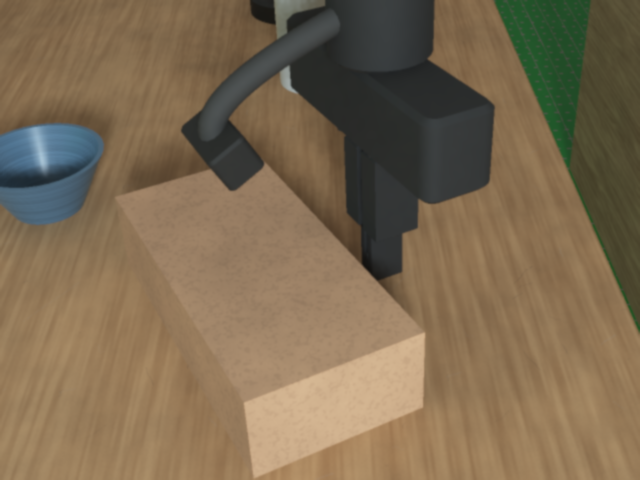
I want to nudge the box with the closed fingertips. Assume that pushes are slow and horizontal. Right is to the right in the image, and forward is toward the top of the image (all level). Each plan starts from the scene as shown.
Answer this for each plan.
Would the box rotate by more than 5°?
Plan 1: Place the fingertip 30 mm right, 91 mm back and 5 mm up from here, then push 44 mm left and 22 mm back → Yes.
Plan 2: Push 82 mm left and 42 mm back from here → No.
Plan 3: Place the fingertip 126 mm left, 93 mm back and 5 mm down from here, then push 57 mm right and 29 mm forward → Yes.
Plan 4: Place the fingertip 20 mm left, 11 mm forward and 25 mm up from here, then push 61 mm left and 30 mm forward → Yes.
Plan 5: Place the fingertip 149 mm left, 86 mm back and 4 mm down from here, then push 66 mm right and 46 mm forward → No.
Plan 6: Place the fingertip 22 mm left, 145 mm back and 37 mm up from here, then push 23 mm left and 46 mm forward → No.
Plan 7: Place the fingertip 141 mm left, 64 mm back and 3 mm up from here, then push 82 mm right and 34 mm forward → No.
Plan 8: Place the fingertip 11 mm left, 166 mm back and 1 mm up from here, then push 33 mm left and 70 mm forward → No.
